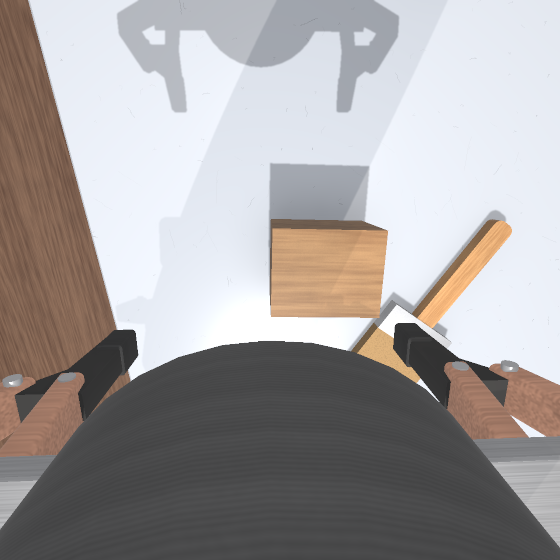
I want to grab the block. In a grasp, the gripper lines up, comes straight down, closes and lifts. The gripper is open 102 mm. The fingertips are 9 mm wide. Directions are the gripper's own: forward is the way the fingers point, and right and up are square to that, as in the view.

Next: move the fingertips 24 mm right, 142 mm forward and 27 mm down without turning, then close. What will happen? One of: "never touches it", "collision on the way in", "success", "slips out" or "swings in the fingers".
collision on the way in

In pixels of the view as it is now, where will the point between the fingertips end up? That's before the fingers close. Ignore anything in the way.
(296, 295)

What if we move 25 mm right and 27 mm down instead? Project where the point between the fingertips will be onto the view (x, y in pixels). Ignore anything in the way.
(328, 398)

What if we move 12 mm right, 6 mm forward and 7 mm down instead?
(296, 347)

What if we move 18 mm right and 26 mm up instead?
(314, 274)

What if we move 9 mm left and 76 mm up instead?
(235, 134)

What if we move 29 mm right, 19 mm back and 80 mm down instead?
(342, 536)

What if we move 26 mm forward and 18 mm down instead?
(267, 352)

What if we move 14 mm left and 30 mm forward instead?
(238, 314)

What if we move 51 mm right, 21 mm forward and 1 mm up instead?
(377, 315)
